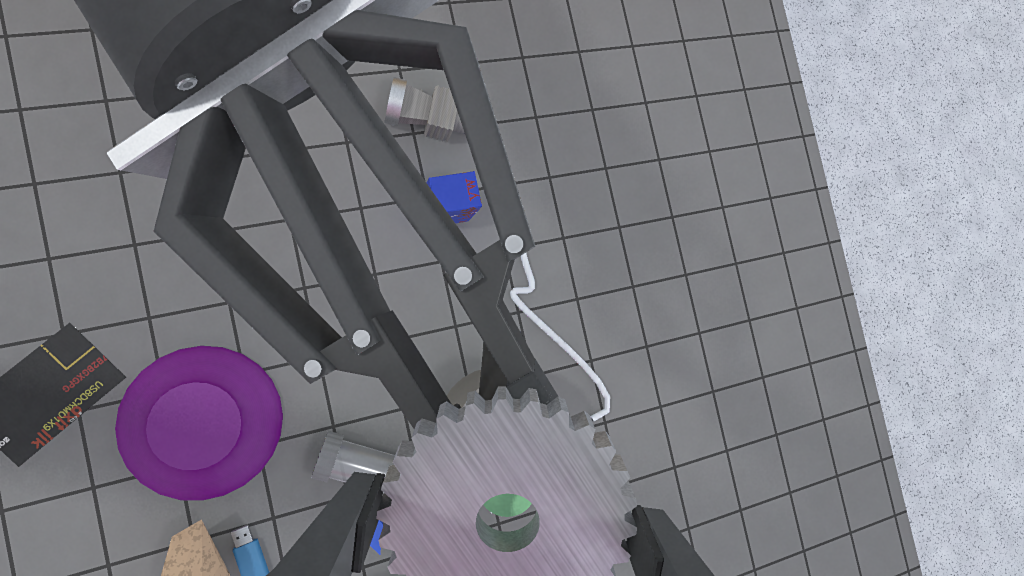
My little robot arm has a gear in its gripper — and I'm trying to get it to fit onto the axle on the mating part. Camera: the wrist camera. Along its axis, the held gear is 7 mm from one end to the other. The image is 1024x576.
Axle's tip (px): [507, 490]
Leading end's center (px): [507, 503]
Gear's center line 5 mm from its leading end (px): [507, 516]
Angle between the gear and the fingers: 0 degrees
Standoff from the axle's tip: 5.7 mm
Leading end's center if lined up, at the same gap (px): [507, 504]
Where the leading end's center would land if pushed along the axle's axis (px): [506, 490]
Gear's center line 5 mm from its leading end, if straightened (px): [507, 516]
